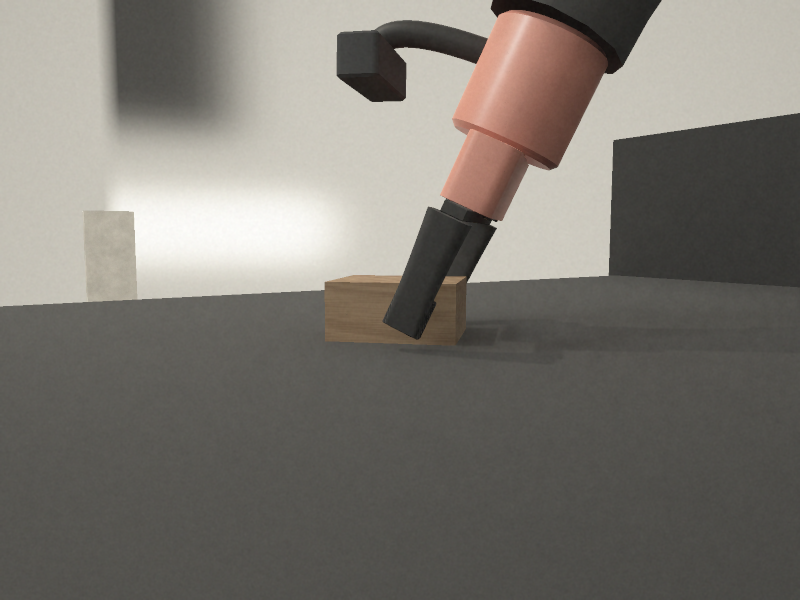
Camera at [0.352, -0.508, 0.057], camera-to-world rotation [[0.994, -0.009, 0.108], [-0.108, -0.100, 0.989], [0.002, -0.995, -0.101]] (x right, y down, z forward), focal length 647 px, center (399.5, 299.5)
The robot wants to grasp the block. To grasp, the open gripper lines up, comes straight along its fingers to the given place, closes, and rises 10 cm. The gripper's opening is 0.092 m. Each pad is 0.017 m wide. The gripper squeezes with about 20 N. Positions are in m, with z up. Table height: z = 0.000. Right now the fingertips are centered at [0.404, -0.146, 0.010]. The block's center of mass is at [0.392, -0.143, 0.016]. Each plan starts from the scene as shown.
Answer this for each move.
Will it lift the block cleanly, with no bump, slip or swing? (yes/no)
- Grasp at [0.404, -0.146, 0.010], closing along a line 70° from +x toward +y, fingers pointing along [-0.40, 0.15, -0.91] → yes
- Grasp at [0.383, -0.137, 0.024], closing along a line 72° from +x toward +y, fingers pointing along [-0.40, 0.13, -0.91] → yes
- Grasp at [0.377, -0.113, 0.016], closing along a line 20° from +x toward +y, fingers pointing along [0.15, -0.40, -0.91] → no
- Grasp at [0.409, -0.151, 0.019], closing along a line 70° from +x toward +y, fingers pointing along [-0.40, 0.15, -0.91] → yes
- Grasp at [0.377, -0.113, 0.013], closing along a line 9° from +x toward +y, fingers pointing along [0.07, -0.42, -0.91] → no
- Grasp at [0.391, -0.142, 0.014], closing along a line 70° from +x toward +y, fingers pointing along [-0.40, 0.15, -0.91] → yes
